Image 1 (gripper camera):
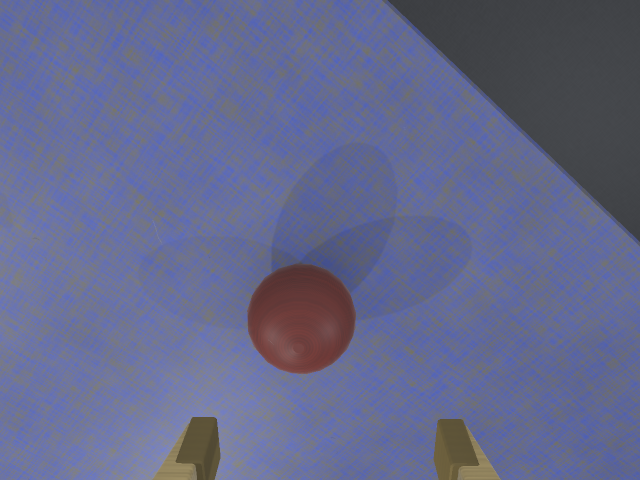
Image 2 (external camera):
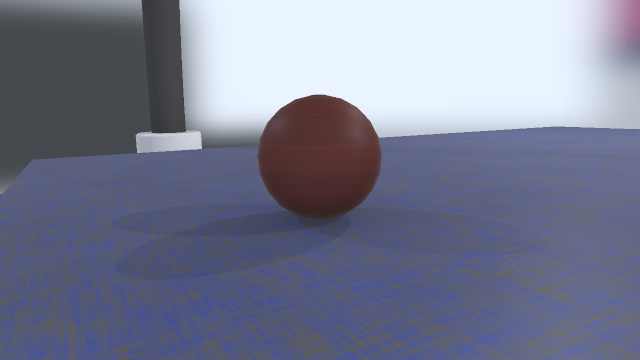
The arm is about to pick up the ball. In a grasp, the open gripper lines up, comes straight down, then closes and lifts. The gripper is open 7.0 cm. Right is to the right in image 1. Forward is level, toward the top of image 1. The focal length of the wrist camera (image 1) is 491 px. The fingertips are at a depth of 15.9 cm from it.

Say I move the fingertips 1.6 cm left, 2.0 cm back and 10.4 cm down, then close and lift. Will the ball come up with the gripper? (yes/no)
yes

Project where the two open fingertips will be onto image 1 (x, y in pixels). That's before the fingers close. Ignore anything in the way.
(233, 325) and (363, 325)

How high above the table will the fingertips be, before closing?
3.6 cm

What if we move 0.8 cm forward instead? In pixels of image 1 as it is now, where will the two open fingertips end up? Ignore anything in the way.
(217, 418) and (437, 420)

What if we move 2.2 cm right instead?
(287, 438) and (504, 440)
